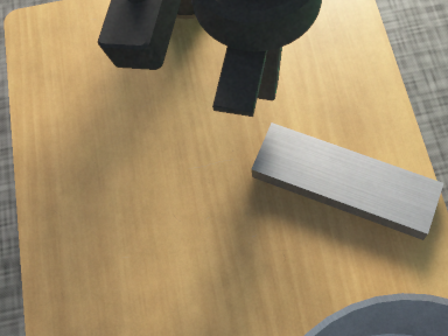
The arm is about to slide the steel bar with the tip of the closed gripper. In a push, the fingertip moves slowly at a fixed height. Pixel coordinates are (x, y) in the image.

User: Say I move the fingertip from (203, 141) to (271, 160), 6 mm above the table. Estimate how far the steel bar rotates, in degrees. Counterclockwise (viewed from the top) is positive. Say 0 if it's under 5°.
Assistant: 0

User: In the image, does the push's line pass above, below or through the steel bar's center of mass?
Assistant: Through it
